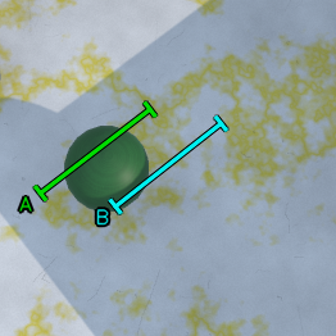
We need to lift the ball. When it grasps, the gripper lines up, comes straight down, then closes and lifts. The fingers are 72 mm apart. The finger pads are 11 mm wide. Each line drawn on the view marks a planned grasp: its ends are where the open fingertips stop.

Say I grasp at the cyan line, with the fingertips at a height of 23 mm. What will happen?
A finger hits the ball on the way in.
